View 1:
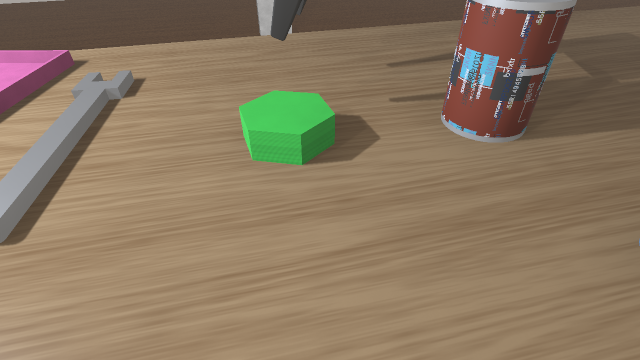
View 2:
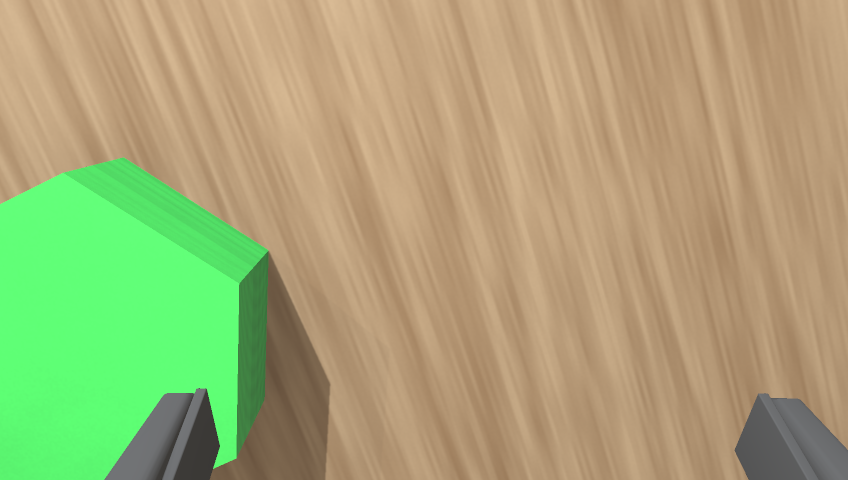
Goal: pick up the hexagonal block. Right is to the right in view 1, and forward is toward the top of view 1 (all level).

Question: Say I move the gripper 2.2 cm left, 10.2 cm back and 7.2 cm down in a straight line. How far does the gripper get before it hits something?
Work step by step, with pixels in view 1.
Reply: Path of the gripper's tip: (286, 24) to (258, 148)
Height above the table: 7.3 cm to 0.2 cm
After 7.8 cm, a finger hits the hexagonal block at (266, 121).
Answer: About 7.8 cm
